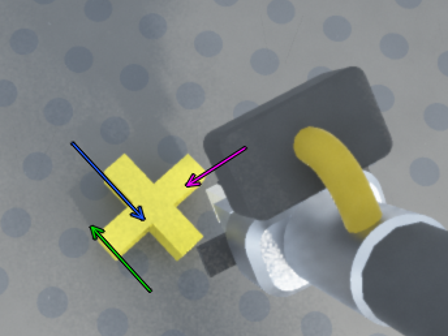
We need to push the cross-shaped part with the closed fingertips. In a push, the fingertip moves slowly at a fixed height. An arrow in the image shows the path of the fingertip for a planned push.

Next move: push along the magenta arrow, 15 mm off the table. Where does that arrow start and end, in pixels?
From (245, 148) to (187, 185)

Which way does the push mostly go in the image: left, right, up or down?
left

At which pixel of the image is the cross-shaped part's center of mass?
(151, 208)

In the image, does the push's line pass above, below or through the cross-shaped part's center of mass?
Through it

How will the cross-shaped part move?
It slides along with almost no turn.
